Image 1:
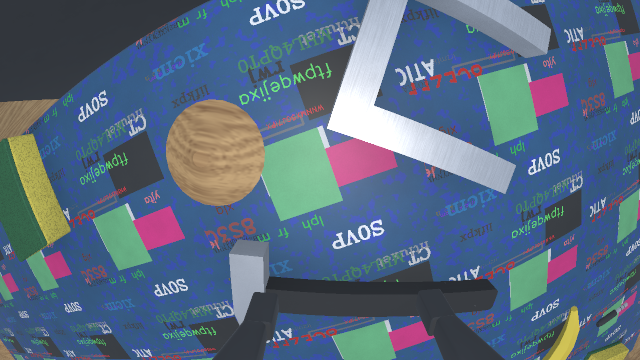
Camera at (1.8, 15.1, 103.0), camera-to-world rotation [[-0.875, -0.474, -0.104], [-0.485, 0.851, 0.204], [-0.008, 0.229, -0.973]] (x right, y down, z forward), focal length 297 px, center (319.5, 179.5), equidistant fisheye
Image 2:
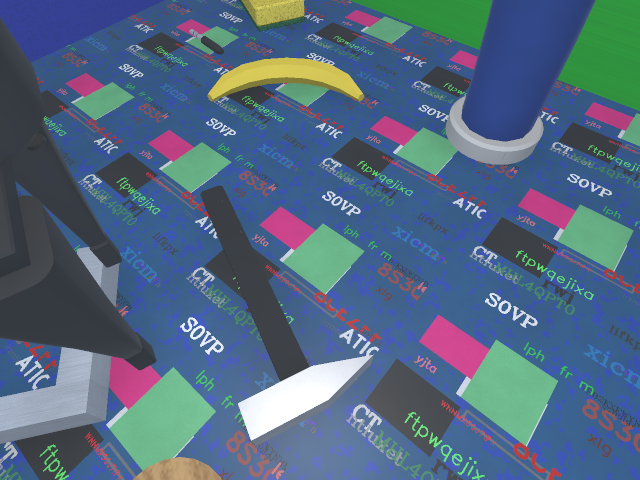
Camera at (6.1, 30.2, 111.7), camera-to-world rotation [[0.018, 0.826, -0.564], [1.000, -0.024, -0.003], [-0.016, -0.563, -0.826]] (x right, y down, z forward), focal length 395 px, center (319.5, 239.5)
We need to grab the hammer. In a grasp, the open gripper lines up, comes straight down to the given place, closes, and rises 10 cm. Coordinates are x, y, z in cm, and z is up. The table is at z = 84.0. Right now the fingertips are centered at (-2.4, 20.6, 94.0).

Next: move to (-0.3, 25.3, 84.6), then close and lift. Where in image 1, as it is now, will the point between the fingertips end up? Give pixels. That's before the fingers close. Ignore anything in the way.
(277, 257)

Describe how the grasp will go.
A finger hits the hammer on the way in.
